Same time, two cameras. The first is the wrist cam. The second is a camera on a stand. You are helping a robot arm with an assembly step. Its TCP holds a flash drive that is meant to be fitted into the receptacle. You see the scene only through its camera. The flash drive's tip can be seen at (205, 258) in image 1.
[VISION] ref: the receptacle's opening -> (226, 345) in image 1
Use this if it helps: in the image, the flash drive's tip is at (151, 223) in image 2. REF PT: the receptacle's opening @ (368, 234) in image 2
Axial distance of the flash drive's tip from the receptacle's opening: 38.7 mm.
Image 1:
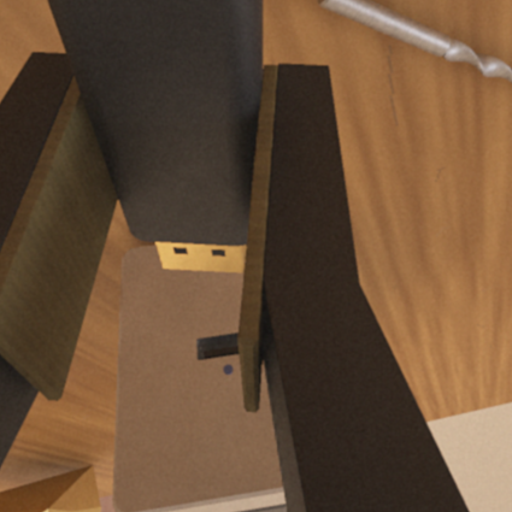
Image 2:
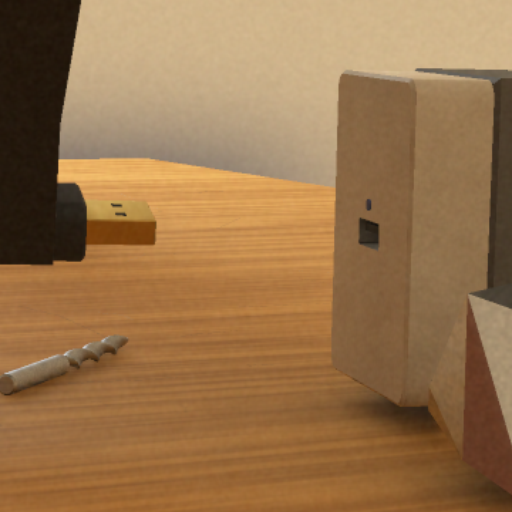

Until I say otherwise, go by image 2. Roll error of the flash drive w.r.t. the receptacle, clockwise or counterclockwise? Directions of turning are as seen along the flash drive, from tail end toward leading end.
Clockwise
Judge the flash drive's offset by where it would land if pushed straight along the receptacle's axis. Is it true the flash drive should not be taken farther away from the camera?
Yes
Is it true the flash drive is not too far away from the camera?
No
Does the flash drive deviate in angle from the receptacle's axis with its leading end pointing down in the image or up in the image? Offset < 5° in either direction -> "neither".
neither
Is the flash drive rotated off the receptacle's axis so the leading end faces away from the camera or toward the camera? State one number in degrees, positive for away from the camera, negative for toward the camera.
-3
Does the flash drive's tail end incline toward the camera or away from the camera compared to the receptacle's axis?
Away
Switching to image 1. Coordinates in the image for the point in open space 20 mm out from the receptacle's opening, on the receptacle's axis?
(213, 302)
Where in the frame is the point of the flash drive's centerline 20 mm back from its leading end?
(191, 175)
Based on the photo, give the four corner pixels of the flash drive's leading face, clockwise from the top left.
(167, 243), (246, 247), (243, 273), (162, 269)
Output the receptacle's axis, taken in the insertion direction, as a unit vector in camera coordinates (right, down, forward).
[0.04, 0.62, 0.78]
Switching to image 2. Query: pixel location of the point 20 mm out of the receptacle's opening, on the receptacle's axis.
(258, 233)
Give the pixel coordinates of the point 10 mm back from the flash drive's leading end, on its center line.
(92, 222)
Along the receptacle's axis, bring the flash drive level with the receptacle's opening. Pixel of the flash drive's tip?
(367, 223)
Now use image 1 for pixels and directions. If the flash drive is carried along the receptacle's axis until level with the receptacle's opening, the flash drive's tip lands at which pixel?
(231, 352)
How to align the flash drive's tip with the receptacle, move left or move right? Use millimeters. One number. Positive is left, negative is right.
1
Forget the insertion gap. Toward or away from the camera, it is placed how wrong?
Too much toward the camera
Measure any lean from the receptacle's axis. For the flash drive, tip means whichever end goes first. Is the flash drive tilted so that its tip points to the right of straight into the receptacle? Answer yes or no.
no
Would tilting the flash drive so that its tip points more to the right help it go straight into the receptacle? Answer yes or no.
yes
